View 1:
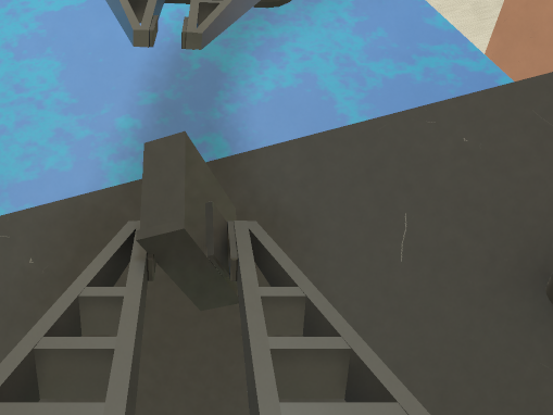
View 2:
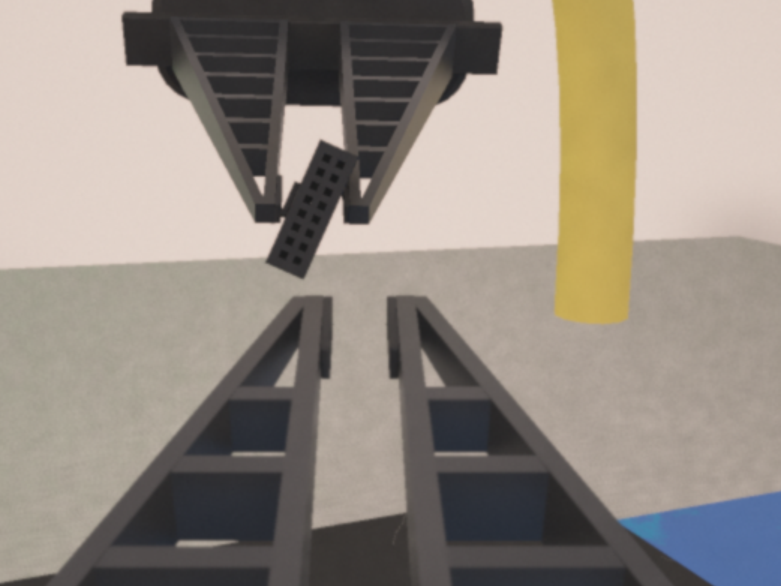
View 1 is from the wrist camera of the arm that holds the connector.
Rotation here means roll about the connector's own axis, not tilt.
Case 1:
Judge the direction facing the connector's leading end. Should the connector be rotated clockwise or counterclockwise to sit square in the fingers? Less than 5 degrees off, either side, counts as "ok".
Counterclockwise
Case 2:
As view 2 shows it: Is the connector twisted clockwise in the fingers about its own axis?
Yes
